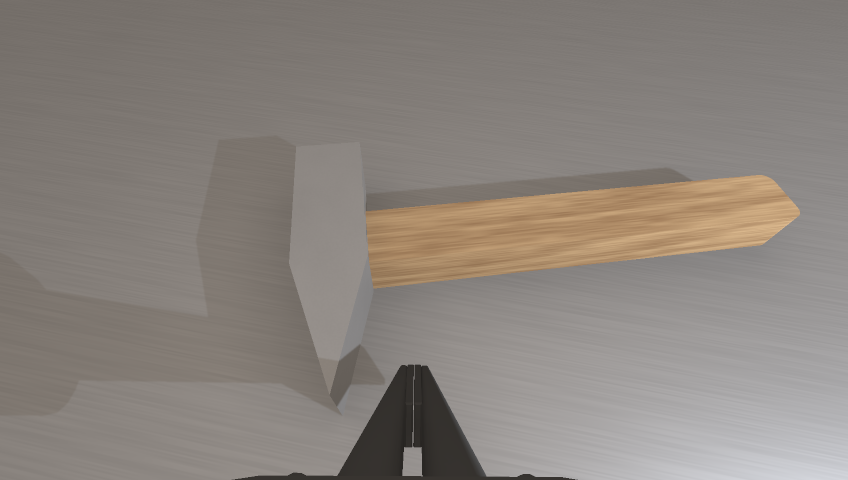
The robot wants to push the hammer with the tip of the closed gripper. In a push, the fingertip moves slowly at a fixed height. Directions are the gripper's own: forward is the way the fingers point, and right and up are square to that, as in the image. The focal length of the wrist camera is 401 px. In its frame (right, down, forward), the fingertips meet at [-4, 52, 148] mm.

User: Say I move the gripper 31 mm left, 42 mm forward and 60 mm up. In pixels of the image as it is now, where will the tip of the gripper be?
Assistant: [351, 223]

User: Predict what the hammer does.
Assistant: It slides along with almost no turn.

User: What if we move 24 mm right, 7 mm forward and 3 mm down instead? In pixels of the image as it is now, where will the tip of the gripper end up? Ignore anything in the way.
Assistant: [477, 383]

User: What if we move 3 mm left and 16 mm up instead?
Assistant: [406, 337]
